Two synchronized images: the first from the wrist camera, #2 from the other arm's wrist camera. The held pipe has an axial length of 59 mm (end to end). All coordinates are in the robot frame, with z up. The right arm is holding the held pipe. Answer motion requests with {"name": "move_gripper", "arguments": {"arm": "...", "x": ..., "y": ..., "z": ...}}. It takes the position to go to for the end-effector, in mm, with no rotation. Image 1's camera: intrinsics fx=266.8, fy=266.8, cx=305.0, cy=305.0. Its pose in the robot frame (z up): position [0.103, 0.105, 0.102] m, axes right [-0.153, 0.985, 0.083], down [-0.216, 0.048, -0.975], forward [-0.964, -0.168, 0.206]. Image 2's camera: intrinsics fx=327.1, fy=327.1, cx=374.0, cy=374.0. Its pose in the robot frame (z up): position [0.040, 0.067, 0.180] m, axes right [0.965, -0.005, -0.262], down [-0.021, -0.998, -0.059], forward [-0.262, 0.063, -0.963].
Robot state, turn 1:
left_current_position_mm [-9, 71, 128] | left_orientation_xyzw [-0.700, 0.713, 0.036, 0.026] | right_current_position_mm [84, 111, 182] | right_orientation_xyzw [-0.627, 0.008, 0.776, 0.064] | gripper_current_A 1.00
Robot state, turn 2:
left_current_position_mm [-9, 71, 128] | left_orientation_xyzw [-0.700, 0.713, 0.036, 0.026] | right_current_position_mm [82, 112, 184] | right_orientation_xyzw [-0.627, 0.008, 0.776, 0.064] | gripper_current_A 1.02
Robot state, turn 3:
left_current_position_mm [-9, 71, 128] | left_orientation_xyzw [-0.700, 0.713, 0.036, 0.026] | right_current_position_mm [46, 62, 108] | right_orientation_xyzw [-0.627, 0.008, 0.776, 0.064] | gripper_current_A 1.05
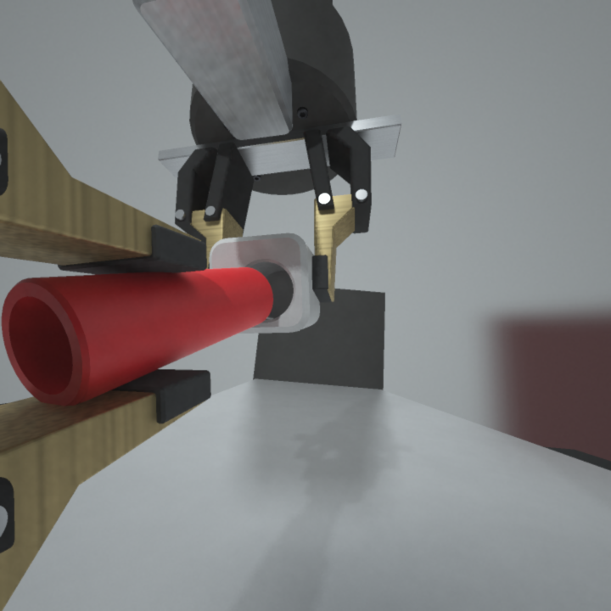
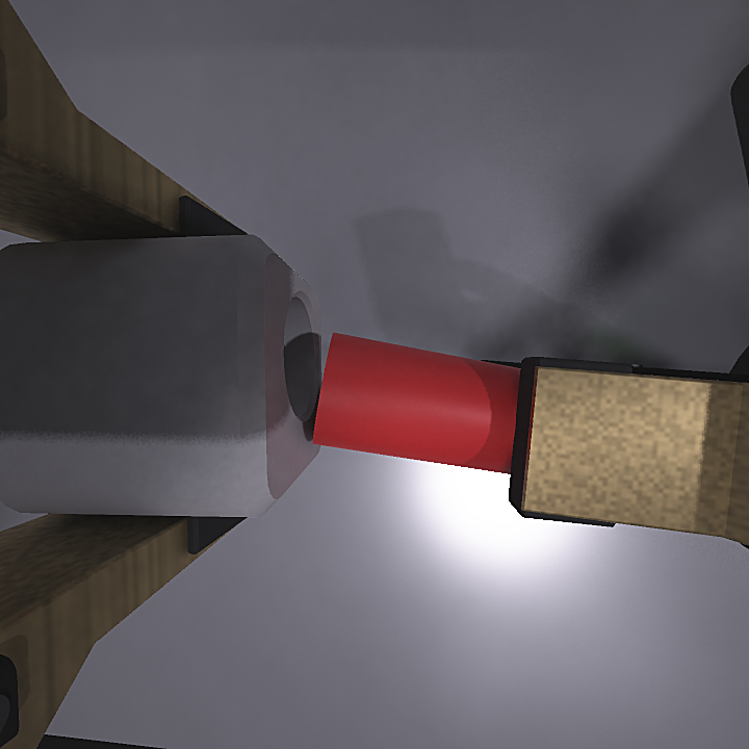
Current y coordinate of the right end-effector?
62 mm
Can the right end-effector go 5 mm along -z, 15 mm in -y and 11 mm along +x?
{"name": "move_gripper", "arguments": {"arm": "right", "x": 57, "y": 47, "z": 103}}
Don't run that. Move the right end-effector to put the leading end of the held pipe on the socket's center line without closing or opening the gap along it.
{"name": "move_gripper", "arguments": {"arm": "right", "x": 47, "y": 68, "z": 111}}
